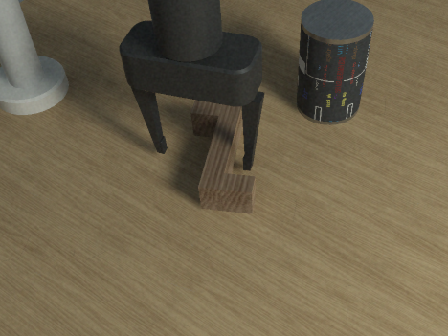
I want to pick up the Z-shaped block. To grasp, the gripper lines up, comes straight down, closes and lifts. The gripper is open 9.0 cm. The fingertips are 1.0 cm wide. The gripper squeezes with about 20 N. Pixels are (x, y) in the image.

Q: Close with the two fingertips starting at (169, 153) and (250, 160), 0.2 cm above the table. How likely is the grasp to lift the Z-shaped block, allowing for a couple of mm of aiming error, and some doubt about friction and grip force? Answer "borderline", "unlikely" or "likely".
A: likely
